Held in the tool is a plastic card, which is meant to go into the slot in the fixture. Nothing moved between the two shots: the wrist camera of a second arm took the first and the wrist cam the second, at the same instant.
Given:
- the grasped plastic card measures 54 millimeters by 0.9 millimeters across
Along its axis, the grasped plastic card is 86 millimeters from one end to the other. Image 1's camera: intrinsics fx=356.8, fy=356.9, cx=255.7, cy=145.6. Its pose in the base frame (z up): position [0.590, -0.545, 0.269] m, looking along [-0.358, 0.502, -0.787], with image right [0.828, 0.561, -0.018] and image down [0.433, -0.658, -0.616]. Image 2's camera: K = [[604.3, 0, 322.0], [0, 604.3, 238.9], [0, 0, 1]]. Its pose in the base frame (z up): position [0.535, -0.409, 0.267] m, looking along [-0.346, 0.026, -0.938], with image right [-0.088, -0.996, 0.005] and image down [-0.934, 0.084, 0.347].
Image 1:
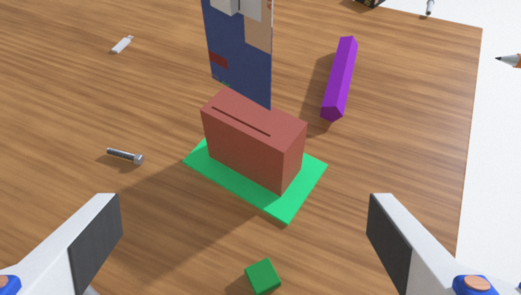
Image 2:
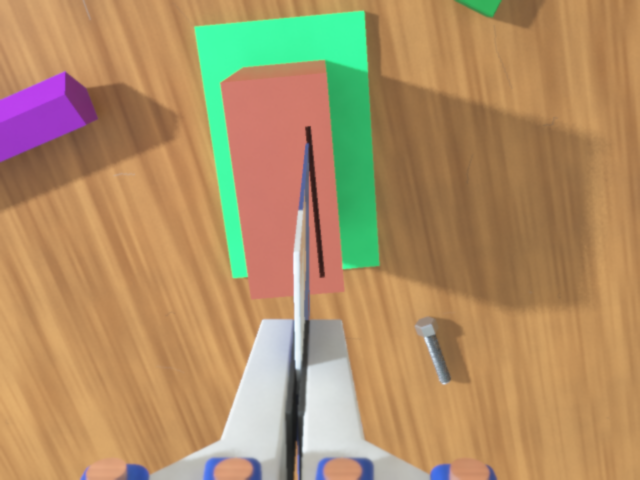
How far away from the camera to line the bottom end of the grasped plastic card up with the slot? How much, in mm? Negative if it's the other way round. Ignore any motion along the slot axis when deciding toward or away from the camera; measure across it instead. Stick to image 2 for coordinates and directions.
0.1
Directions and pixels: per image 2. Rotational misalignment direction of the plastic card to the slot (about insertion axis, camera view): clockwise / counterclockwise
clockwise
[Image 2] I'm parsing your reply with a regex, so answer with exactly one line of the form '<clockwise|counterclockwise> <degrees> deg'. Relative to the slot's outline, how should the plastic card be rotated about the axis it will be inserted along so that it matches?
counterclockwise 5 deg
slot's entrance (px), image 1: (240, 121)
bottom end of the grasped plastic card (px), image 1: (240, 93)
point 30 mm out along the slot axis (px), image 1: (237, 92)
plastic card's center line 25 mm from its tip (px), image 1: (238, 65)
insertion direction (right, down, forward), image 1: [0.02, 0.62, 0.79]
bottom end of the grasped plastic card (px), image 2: (307, 231)
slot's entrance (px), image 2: (315, 205)
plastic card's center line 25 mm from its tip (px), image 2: (306, 262)
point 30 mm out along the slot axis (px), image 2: (314, 234)
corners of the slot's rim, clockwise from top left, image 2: (304, 127), (311, 127), (325, 276), (319, 277)
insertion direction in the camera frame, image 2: [-0.01, -0.35, 0.94]
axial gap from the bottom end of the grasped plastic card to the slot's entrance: 27.2 mm
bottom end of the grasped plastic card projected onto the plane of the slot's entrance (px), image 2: (309, 204)
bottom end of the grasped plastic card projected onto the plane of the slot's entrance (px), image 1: (242, 119)
